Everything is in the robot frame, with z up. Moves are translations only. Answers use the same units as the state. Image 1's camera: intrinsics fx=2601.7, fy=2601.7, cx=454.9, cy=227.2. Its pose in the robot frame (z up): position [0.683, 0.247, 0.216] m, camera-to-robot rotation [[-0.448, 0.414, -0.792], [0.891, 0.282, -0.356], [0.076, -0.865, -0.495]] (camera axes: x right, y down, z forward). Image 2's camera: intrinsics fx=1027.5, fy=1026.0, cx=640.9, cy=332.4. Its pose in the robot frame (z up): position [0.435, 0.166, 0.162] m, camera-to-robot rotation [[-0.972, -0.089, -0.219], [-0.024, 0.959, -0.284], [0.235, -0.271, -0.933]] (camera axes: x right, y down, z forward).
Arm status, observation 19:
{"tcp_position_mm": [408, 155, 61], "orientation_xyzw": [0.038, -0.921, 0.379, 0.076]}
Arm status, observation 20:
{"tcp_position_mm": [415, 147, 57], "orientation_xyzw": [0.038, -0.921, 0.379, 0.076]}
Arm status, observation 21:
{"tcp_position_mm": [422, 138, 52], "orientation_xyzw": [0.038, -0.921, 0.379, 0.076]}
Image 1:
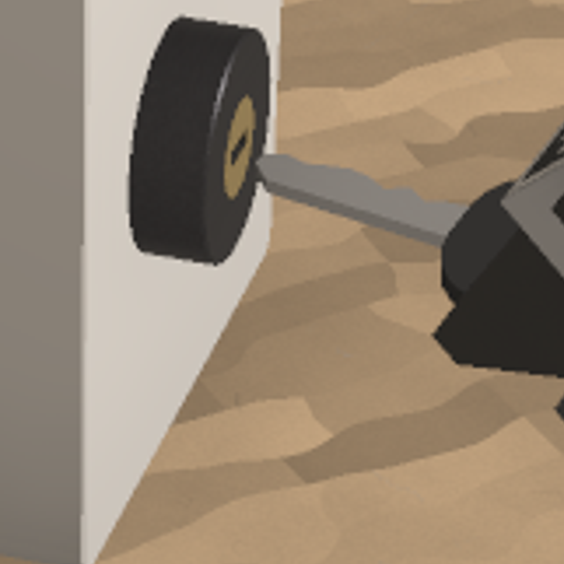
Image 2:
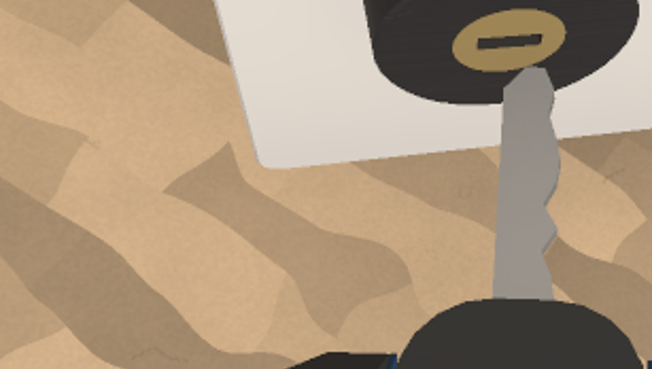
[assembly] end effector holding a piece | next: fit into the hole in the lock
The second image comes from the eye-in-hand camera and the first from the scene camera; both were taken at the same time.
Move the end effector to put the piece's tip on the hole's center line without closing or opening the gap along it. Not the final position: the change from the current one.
[3, 1, 4]
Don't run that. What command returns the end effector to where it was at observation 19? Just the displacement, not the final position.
[-14, 17, 9]
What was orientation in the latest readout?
[0.038, -0.921, 0.379, 0.076]
